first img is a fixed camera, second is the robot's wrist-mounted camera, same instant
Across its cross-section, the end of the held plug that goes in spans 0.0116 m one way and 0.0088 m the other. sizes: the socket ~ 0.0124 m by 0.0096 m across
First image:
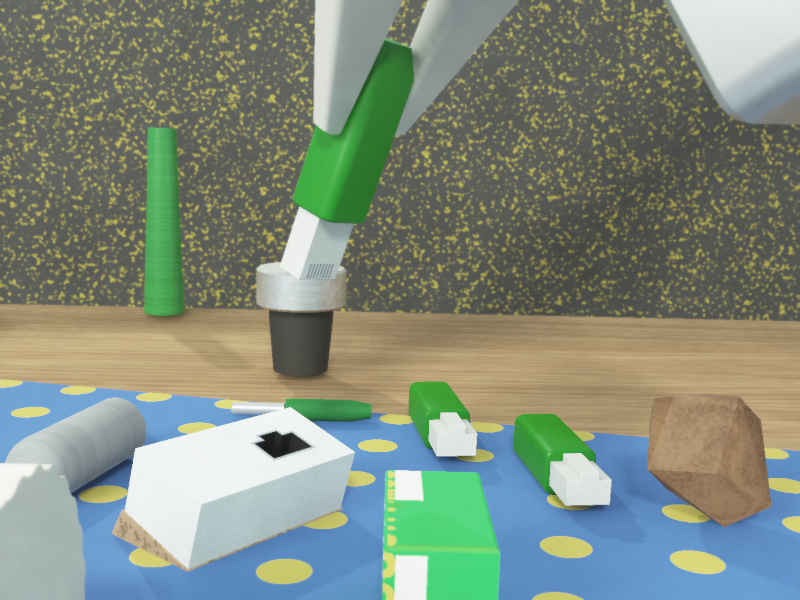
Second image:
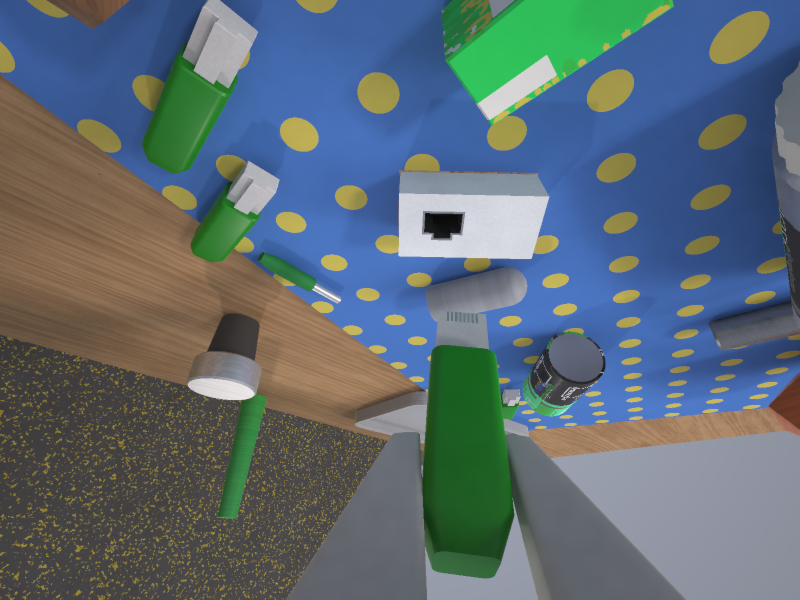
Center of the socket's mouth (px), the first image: (283, 445)
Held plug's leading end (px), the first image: (307, 273)
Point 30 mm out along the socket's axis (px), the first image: (309, 333)
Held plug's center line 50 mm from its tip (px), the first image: (379, 58)
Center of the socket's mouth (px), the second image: (443, 223)
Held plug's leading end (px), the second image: (460, 321)
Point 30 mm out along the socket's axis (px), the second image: (449, 278)
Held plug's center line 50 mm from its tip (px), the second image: (464, 534)
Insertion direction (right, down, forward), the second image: [0.02, -0.66, 0.75]
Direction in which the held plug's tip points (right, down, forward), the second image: [0.11, -0.62, 0.78]
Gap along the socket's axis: 44.1 mm
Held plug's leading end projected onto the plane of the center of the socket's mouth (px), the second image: (448, 230)
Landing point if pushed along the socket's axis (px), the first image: (269, 441)
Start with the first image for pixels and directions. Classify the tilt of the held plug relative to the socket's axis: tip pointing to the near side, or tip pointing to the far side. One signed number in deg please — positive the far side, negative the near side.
-2
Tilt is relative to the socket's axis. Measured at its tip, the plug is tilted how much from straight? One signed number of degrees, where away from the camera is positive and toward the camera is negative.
-2°
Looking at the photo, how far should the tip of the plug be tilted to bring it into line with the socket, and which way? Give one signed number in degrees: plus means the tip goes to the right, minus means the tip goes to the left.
6°
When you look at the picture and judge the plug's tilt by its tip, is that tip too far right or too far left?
The tip is too far left.
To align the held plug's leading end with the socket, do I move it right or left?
Right
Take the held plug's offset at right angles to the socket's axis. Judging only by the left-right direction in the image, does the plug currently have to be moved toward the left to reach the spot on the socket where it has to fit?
No
